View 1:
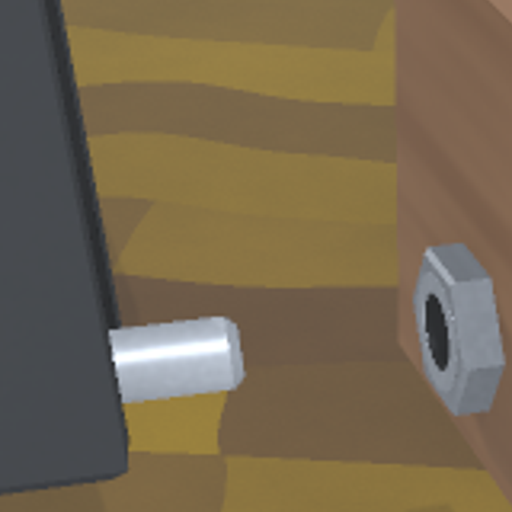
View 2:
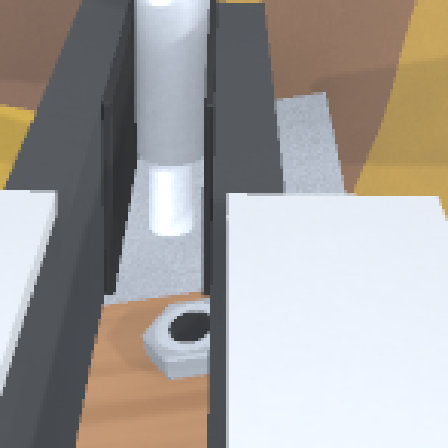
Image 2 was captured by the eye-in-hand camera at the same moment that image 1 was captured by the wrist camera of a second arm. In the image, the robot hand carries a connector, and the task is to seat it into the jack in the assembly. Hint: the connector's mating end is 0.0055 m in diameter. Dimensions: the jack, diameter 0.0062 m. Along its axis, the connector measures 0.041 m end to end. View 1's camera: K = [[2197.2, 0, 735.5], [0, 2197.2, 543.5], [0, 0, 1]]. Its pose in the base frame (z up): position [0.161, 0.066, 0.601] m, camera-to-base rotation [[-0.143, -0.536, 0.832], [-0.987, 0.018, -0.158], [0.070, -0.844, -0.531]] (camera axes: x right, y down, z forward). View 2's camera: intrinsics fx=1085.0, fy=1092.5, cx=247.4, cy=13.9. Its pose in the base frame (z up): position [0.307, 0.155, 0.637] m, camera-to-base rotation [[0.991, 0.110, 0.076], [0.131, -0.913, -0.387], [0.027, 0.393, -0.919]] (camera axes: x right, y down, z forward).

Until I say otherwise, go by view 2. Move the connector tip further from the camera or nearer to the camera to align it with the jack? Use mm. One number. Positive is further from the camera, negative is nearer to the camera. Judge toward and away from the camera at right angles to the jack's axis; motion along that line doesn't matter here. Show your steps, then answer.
View 2: tip at [171, 231], jack at [191, 326]
View 1: tip at [241, 351], jack at [437, 332]
Let g be the gap along the axis, d the offset away from view 2's camera, and s the offset to the right in view 2
s ≈ 0.2 mm
In view 2 it looks 11.7 mm out along the axis: 0.79 g + 0.62 d = 11.7
In view 1 it looks -0.6 mm across the axis (down is positive): 0.95 d - 0.32 s = -0.6
Solving: g = 15.3 mm, d = -0.6 mm
So: +0.6

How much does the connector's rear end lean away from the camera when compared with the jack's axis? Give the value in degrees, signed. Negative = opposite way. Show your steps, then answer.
If it were straight, the connector would be seen about 57° from end-on
It's seen about 61° from end-on
Its rear end leans 61 - 57 = 4° further from the camera, so its tip points nearer to the camera
So: +4
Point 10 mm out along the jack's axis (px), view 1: [311, 349]
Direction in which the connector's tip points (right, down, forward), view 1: [0.97, -0.14, 0.20]
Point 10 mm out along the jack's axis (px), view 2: [177, 263]
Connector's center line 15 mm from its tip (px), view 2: [172, 119]
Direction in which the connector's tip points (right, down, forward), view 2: [-0.03, 0.95, 0.31]
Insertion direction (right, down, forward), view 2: [0.16, 0.91, 0.39]
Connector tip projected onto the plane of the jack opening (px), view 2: [193, 328]
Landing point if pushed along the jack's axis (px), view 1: [436, 324]
